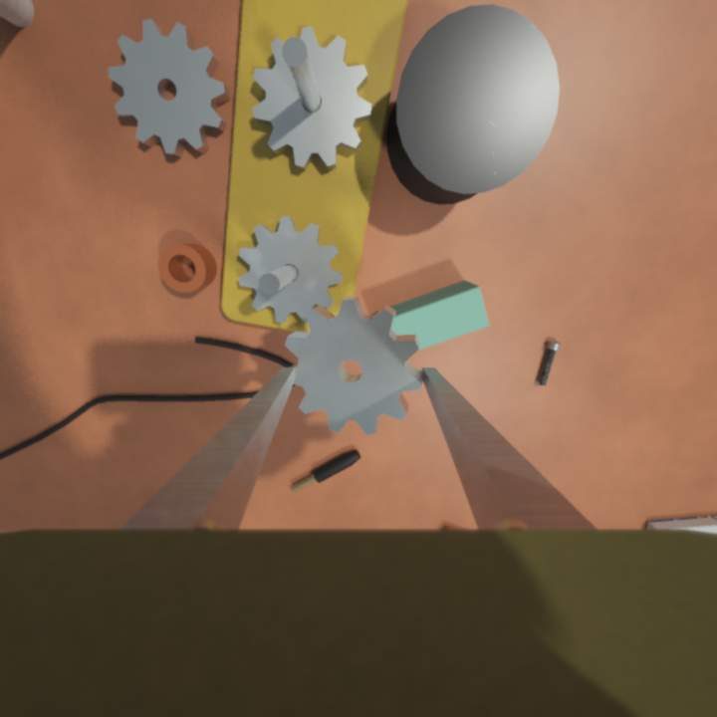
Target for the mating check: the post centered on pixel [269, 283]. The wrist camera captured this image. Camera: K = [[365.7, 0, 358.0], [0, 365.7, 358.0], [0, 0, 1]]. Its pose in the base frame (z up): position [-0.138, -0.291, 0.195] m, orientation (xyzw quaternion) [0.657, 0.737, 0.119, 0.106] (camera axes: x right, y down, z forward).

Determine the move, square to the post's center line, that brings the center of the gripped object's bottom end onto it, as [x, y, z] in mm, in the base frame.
[-24.4, -34.1, 0.0]
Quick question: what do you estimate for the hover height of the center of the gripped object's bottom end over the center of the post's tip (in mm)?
8.6
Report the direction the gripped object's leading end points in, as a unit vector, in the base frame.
[-0.01, 0.20, -0.98]
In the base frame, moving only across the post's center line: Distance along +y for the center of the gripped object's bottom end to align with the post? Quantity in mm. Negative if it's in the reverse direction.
-34.1
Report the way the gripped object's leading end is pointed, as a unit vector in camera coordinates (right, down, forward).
[0.20, -0.30, 0.93]
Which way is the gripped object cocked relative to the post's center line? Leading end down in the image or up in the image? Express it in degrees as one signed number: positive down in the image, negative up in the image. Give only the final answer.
1
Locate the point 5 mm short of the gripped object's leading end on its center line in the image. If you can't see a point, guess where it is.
(351, 368)
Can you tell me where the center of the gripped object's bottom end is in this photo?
(354, 364)
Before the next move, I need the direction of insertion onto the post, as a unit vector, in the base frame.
[0.00, 0.00, -1.00]
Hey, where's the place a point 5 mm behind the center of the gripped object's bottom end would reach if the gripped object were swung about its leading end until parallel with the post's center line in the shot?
(354, 369)
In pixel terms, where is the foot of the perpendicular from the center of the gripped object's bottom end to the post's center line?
(263, 286)
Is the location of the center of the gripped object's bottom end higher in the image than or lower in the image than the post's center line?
Lower
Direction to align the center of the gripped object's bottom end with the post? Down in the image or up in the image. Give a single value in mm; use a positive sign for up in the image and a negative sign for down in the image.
28.1
